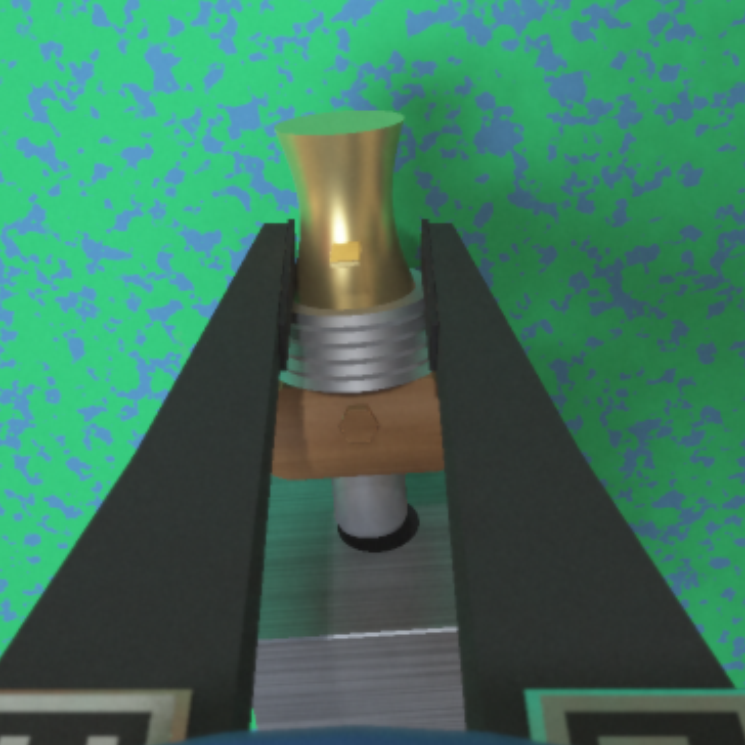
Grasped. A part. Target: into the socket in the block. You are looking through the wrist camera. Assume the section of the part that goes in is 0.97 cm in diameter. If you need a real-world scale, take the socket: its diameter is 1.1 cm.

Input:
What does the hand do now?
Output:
Tilt the part's back end 13° to the near side, pivoting on its tip. Shift the part 1 mm right and 1 mm to the far side. Then push it straight in.
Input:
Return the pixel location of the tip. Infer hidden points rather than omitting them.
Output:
[371, 521]
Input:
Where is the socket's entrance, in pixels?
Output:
[378, 523]
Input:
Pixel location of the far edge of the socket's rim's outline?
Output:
[375, 496]
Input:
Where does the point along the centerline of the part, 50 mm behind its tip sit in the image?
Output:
[341, 153]
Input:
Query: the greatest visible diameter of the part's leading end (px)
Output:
63 px
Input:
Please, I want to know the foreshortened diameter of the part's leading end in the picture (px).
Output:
31 px
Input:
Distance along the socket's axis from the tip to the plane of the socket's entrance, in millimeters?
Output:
1 mm
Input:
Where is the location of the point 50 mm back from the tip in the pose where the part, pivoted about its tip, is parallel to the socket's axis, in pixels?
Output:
[333, 184]
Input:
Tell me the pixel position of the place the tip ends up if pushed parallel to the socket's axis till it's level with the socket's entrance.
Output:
[372, 527]
